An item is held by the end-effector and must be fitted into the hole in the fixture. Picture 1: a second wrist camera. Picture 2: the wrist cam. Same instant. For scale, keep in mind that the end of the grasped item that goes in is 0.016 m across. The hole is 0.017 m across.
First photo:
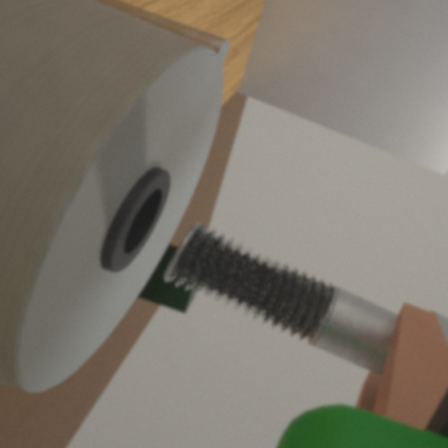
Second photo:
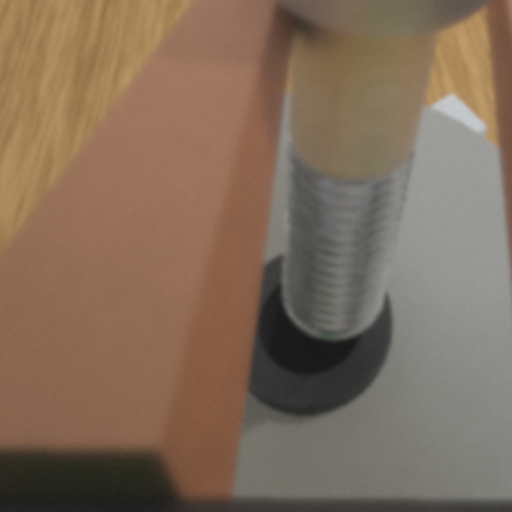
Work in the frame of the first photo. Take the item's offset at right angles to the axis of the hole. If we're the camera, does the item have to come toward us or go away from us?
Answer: toward us

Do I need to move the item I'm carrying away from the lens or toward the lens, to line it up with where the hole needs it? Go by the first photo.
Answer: I need to move it toward the lens.

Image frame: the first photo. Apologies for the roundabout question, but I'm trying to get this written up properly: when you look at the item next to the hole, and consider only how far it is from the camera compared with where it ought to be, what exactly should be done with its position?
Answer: Move it closer to the camera

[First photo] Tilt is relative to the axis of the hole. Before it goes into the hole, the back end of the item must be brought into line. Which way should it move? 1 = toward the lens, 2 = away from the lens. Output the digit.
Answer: 1

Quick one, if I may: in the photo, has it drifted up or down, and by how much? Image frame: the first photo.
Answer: Down, 3 mm

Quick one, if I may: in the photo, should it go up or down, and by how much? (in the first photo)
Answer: Up, 3 mm

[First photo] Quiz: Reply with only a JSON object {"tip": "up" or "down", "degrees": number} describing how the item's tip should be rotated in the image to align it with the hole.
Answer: {"tip": "down", "degrees": 4}

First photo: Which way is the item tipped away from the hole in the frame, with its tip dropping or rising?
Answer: rising
